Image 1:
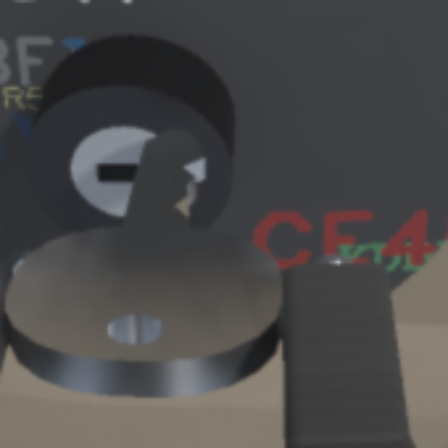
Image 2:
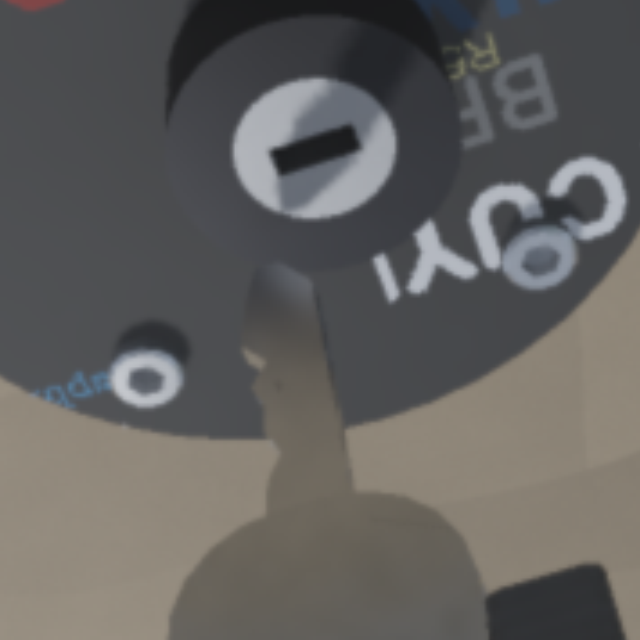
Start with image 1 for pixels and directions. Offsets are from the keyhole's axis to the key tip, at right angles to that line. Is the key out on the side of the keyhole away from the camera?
No

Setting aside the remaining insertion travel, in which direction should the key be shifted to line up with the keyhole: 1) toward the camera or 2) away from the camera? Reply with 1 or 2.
2

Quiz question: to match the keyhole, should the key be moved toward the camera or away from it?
Away from it

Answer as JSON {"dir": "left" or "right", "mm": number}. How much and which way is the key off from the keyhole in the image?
{"dir": "right", "mm": 4.8}

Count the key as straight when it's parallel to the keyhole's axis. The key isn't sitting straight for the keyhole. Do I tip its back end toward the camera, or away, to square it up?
Away

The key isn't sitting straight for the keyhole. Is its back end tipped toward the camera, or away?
Toward

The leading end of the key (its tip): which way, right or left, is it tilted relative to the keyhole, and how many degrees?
Right, 2°
